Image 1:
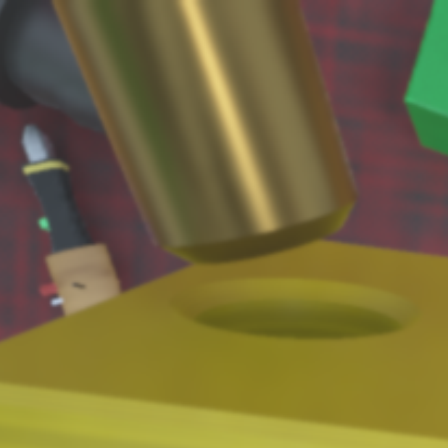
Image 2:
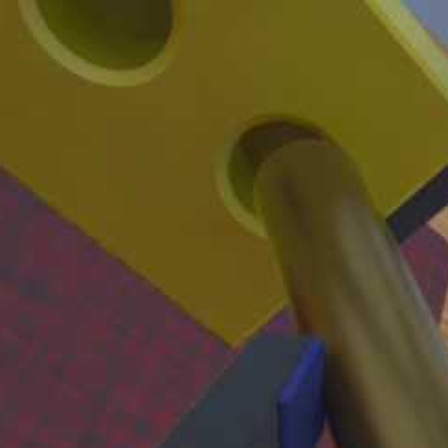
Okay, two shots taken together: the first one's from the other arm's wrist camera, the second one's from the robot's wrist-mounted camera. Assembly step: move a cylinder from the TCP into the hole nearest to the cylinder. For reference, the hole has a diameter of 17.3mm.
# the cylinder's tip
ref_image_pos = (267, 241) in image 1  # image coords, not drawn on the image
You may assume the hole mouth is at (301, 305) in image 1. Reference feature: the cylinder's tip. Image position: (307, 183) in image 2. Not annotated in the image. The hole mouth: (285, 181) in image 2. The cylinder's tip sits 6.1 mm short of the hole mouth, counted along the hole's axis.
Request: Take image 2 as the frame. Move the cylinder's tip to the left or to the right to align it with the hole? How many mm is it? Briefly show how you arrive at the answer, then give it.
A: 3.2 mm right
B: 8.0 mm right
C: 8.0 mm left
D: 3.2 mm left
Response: Tip at (307, 183), hole at (285, 181)
Gap along the axis ≈ 6.1 mm
Pushed straight in, it lands at (309, 168)
Its miss has a component of 21.8 px to the right
Scale that way ≈ 6.83 px/mm
Offset = 21.8 / 6.83 = 3.2 mm
Answer: D
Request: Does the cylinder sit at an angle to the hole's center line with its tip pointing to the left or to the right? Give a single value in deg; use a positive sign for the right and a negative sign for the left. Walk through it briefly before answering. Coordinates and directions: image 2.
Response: Tip at (307, 183)
50 mm back along its center line: (402, 417)
If it were straight, that would be at (278, 374)
The difference has a component of 132.8 px to the right
At about 9.52 px/mm, that's 132.8 / 9.52 = 13.9 mm
Its rear end leans asin(13.9 / 50) = 16° that way, so its tip points to the left
Answer: -16
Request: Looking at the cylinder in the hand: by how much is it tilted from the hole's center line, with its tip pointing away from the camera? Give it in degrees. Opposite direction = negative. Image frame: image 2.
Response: -5
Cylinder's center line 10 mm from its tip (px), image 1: (220, 111)
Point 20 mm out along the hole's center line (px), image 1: (293, 56)
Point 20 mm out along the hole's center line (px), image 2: (273, 238)
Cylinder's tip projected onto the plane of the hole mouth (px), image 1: (270, 315)
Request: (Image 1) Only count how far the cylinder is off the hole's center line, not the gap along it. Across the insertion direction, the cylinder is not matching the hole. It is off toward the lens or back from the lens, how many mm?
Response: Toward the lens, 3.6 mm.
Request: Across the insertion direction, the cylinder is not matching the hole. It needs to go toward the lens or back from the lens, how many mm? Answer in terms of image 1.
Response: Back from the lens, 3.6 mm.
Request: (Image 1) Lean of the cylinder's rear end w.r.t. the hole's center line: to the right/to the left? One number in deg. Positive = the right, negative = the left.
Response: -17
